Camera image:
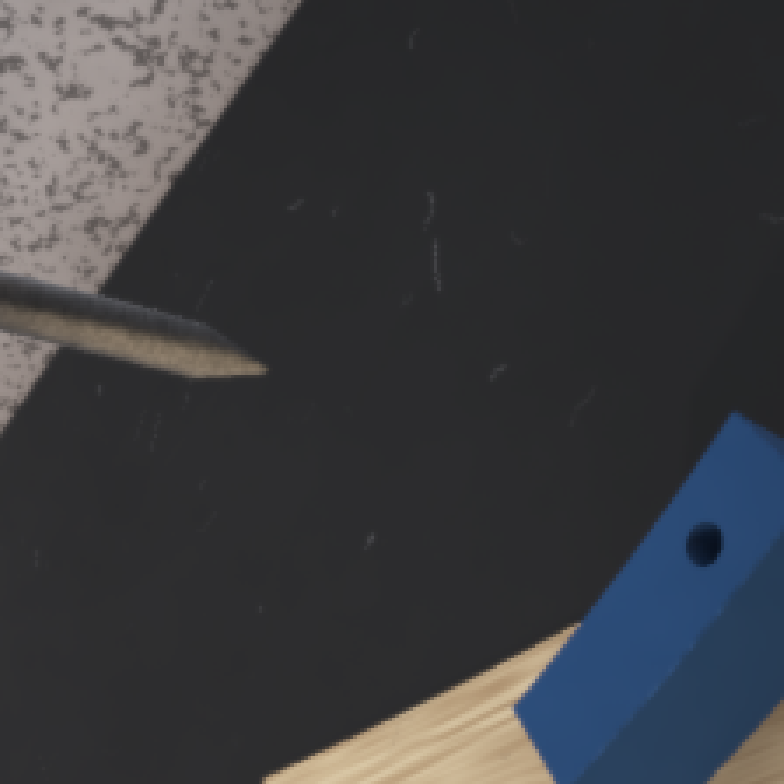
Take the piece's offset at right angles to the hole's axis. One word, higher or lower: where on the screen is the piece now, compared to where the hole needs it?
higher

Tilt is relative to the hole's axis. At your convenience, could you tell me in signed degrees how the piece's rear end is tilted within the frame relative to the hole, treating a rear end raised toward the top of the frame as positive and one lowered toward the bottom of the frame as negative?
-2°

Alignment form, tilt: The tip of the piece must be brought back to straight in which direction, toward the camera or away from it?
The tip must be brought back 4° toward the camera.
